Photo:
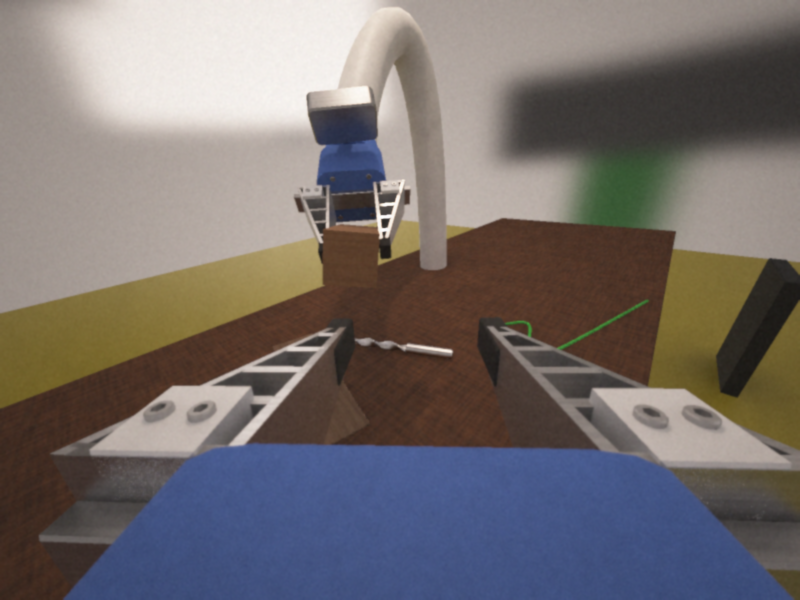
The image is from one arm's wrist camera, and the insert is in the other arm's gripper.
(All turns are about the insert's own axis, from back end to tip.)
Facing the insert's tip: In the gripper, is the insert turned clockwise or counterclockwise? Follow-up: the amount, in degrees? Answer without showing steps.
Clockwise, 9°
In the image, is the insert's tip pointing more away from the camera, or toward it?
Toward
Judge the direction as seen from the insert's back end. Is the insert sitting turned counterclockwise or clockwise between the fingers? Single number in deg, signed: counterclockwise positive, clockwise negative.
9
